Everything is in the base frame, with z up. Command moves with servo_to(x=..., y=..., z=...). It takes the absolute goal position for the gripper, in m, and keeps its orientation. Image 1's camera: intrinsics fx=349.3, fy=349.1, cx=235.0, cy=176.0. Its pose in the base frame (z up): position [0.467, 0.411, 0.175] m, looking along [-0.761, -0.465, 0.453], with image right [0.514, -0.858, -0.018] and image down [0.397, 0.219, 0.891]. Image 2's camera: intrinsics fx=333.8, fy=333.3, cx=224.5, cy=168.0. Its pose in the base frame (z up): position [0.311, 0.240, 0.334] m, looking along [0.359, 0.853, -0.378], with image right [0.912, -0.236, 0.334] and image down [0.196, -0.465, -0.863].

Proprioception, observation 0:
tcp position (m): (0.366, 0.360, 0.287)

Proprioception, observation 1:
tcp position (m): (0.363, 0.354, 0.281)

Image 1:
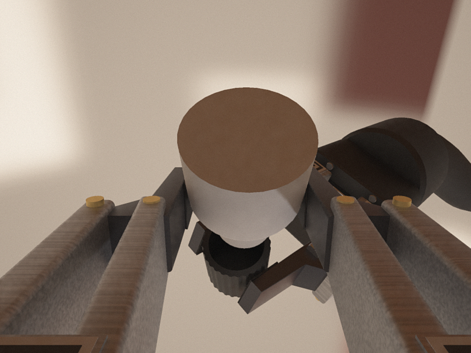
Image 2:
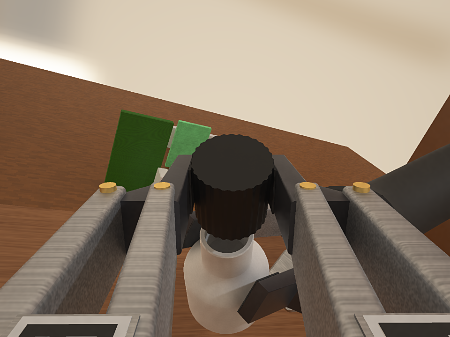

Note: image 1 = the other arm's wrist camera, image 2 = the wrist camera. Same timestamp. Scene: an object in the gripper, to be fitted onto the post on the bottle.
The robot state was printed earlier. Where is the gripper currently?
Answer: (0.363, 0.354, 0.281)

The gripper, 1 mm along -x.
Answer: servo_to(x=0.362, y=0.354, z=0.281)

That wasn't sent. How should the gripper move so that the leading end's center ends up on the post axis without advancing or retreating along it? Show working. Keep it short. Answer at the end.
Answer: Now at (0.363, 0.354, 0.281)
Move by (-0.002, -0.005, -0.002)
x: 0.363 - 0.002 = 0.361
y: 0.354 - 0.005 = 0.349
z: 0.281 - 0.002 = 0.279
Final answer: servo_to(x=0.361, y=0.349, z=0.279)
